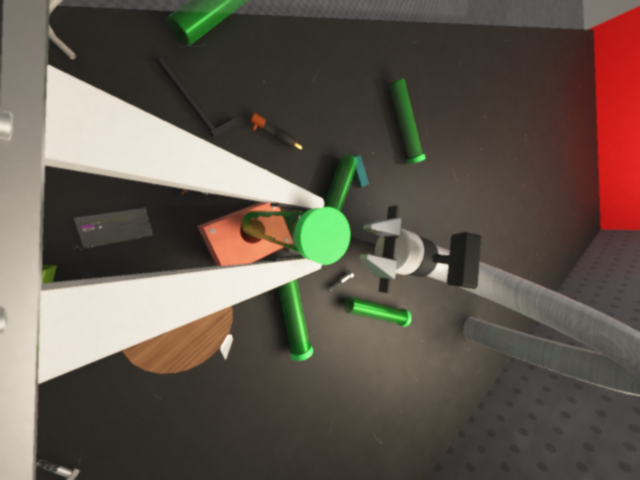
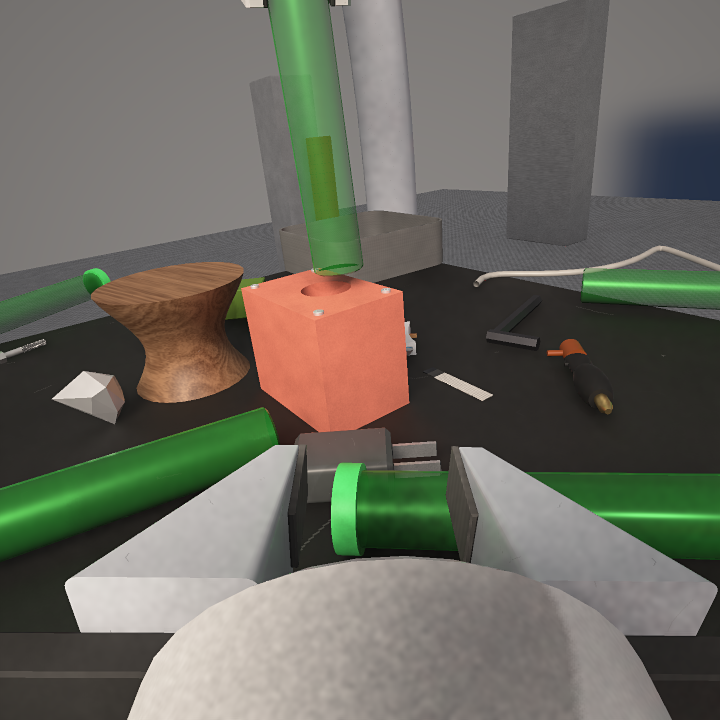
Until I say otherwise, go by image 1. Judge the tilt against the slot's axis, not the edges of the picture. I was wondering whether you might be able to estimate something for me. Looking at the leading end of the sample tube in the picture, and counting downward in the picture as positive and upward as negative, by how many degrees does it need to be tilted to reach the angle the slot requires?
+2°
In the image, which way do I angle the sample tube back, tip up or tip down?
Tip down
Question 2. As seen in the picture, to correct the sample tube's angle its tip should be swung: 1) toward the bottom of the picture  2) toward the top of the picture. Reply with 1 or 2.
1
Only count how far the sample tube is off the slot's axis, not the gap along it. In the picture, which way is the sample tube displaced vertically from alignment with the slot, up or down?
Up
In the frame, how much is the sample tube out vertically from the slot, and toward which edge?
7.8 mm, toward the top edge
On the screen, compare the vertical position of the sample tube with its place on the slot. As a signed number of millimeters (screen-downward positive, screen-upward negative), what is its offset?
-7.8 mm
